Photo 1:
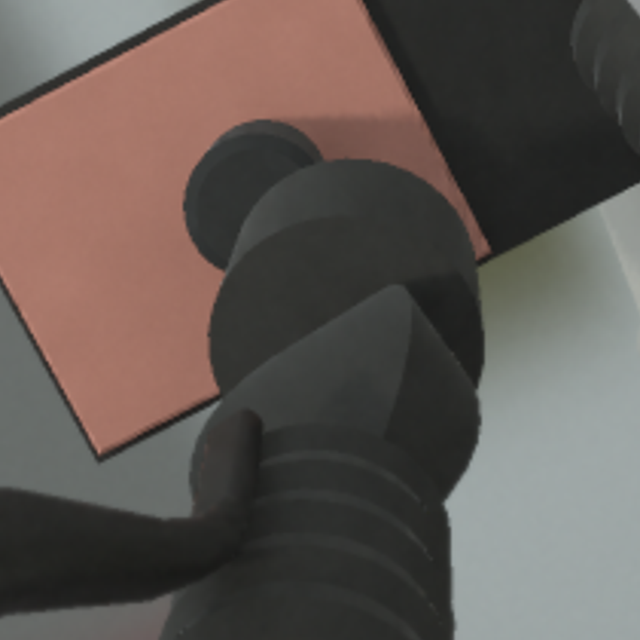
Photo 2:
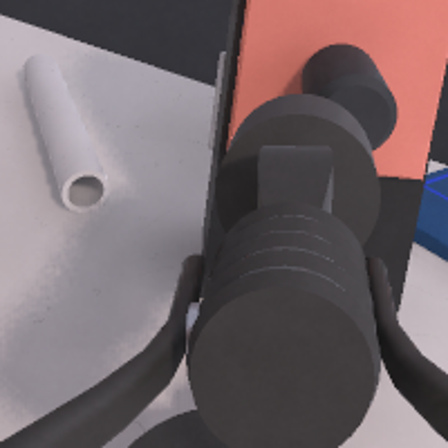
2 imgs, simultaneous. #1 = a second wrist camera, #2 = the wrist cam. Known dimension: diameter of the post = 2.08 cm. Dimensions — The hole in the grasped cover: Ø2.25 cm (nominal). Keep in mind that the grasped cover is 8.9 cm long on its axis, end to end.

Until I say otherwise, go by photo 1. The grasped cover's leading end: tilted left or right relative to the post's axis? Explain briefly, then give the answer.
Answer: Leading end at (354, 274)
50 mm back along its center line: (330, 472)
If it were straight, that would be at (369, 376)
The difference has a component of 38.8 px left
At about 10.41 px/mm, that's 38.8 / 10.41 = 3.7 mm
Its tail end leans asin(3.7 / 50) = 4° that way, so its leading end points right
Answer: right
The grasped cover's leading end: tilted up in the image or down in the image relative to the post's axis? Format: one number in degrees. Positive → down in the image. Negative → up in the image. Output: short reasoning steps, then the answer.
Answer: Leading end at (354, 274)
50 mm back along its center line: (330, 472)
If it were straight, that would be at (369, 376)
The difference has a component of 99.5 px down in the image
At about 10.22 px/mm, that's 99.5 / 10.22 = 9.7 mm
Its tail end leans asin(9.7 / 50) = 11° that way, so its leading end points up in the image
Answer: -11
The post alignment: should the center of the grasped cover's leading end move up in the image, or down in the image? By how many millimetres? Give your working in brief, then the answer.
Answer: Leading end at (354, 274), post at (256, 209)
Gap along the axis ≈ 9.7 mm
Pushed straight on, it lands at (352, 261)
Its miss has a component of 52.5 px down in the image
Scale that way ≈ 7.11 px/mm
Offset = 52.5 / 7.11 = 7.4 mm
Answer: up, 7.4 mm
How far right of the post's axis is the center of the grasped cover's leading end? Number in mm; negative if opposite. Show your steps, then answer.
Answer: Leading end at (354, 274), post at (256, 209)
Gap along the axis ≈ 9.7 mm
Pushed straight on, it lands at (352, 261)
Its miss has a component of 95.9 px right
Scale that way ≈ 7.16 px/mm
Offset = 95.9 / 7.16 = 13.4 mm
Answer: 13.4
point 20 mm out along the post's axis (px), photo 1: (249, 232)
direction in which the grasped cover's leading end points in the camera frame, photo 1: [0.06, -0.28, 0.96]
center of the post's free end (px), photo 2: (355, 119)
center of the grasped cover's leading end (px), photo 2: (300, 165)
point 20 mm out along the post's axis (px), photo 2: (370, 155)
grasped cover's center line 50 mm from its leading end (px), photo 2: (293, 249)
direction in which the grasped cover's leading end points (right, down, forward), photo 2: [0.04, -0.09, 0.99]
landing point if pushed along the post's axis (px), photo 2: (296, 147)
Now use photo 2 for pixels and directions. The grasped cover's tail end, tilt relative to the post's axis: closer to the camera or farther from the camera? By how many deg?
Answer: closer, 12°
